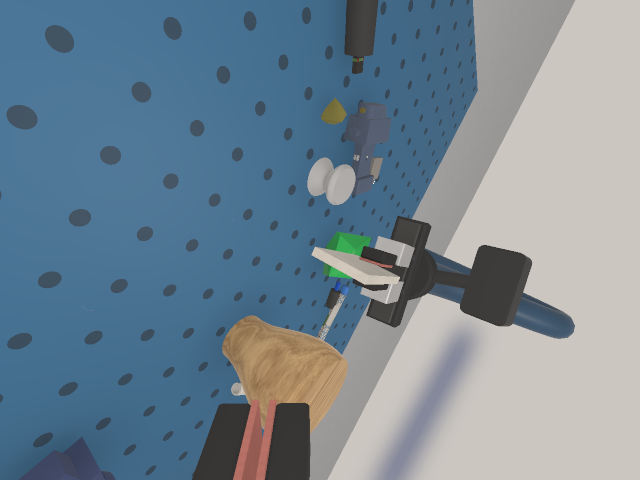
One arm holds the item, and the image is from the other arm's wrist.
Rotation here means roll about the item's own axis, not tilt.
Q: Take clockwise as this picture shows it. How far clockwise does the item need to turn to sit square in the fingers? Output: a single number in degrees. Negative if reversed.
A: -8

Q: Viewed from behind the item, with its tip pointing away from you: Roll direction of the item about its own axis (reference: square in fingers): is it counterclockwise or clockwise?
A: Counterclockwise

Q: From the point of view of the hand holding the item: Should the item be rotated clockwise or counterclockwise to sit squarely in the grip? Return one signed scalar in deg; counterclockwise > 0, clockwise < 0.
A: -8

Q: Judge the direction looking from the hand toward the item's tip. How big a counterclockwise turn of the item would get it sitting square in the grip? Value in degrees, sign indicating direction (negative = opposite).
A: -8
